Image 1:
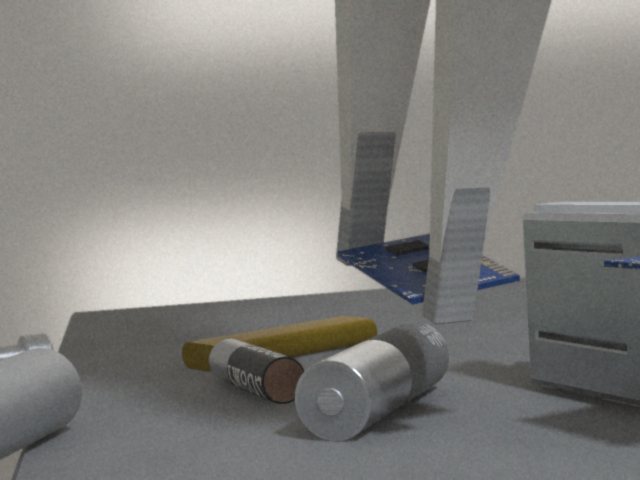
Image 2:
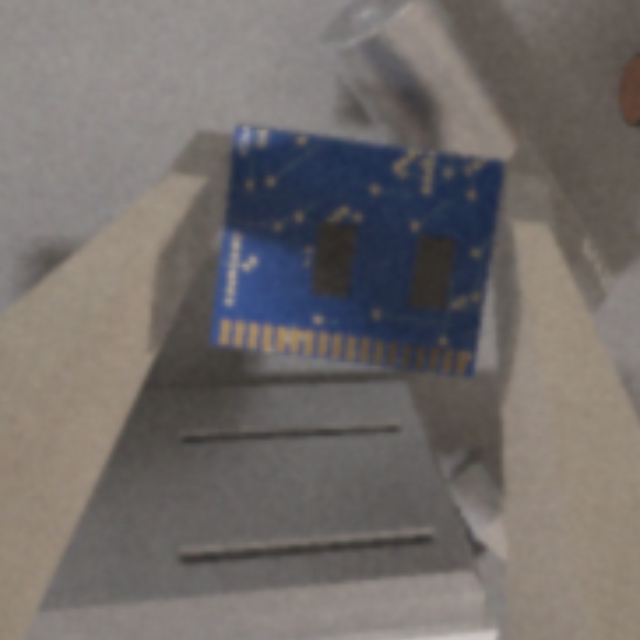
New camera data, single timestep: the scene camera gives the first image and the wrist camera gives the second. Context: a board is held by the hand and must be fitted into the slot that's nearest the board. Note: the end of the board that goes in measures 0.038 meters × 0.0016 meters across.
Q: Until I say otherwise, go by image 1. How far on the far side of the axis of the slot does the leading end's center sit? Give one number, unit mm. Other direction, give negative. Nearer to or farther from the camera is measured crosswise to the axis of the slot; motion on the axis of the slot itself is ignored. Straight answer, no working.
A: 1
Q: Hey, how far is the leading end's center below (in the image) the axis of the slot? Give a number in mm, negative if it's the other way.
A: -1
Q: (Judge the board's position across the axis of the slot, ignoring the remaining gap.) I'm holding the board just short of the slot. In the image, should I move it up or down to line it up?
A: down
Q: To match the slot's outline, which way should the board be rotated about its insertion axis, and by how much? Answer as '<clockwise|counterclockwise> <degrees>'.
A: counterclockwise 16
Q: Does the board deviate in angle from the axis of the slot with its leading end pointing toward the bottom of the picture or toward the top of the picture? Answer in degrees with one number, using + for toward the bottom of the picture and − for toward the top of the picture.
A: -5
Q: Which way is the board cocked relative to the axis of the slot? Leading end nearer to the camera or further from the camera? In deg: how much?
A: 2° nearer
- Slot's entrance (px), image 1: [574, 247]
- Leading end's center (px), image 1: [477, 255]
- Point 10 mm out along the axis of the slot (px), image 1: [545, 250]
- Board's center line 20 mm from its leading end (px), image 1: [413, 268]
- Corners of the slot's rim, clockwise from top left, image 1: [532, 242], [621, 246], [621, 254], [532, 248]
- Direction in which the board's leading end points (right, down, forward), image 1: [0.89, -0.17, 0.43]
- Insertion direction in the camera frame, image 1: [0.89, -0.08, 0.46]
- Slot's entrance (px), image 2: [312, 545]
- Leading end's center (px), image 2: [342, 359]
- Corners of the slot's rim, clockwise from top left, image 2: [181, 551], [432, 530], [435, 540], [181, 561]
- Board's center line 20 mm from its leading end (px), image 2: [360, 226]
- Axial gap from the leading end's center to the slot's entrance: 32 mm
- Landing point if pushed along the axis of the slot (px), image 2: [317, 549]
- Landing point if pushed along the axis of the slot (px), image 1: [573, 244]
